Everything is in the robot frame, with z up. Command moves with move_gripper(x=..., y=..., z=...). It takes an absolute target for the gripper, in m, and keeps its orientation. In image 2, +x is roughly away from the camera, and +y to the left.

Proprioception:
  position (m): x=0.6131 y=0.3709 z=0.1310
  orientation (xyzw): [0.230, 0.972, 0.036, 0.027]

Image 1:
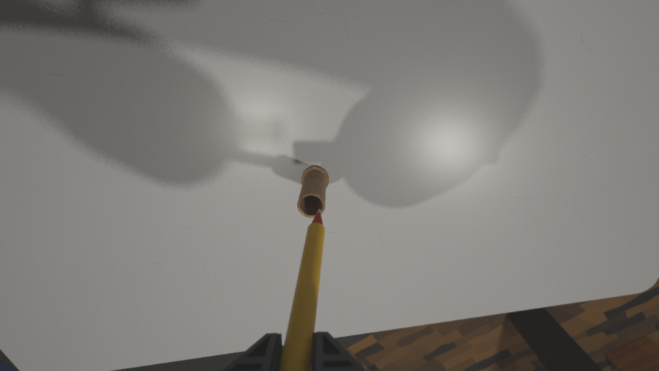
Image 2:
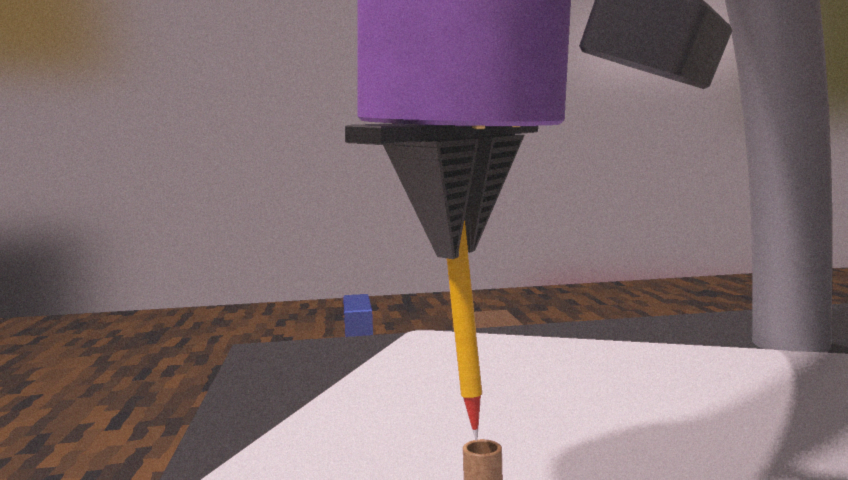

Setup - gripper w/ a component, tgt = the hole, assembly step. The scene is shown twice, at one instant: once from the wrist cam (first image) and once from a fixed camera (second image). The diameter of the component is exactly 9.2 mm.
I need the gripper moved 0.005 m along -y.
move_gripper(x=0.6131, y=0.3659, z=0.1310)
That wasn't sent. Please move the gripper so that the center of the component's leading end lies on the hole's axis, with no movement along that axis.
move_gripper(x=0.6176, y=0.3685, z=0.1310)
